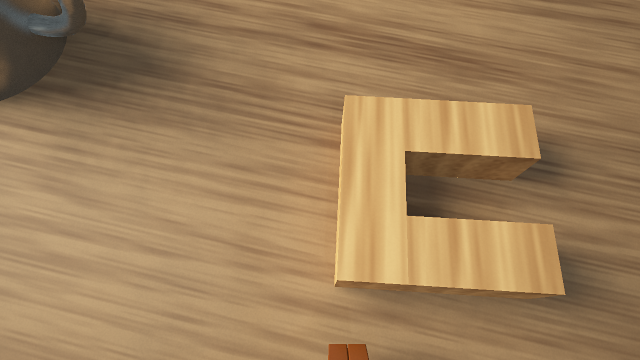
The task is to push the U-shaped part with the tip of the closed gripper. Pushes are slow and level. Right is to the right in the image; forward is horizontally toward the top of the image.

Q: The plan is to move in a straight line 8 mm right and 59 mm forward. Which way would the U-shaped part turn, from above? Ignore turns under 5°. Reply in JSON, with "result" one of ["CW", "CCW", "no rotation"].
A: {"result": "CW"}

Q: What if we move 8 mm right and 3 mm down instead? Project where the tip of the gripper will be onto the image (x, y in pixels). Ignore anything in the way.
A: [366, 357]
